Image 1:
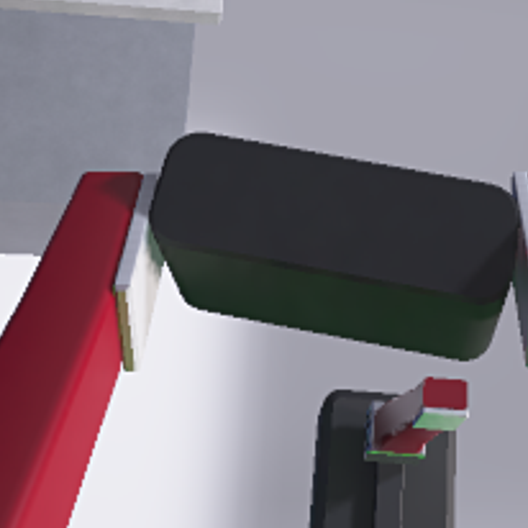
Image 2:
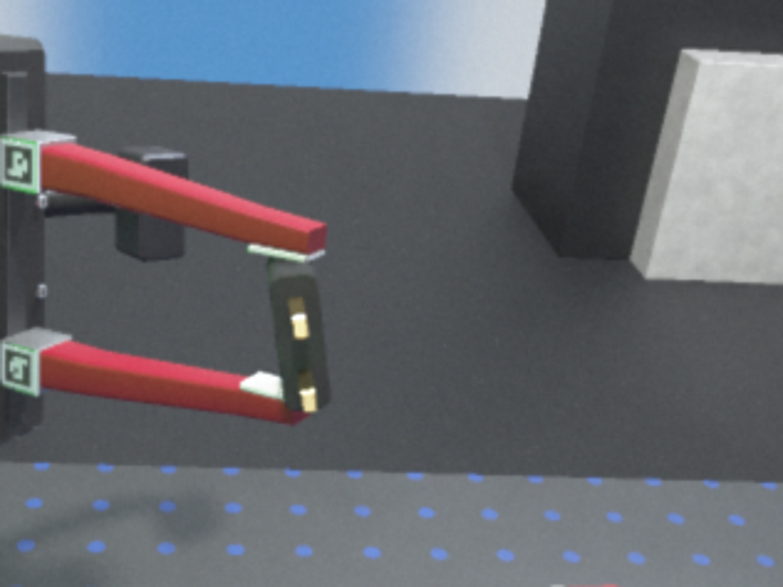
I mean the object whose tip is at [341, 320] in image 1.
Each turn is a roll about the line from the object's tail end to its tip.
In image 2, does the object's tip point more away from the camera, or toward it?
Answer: Toward
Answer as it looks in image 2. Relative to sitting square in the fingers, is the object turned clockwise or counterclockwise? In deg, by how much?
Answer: 11° counterclockwise
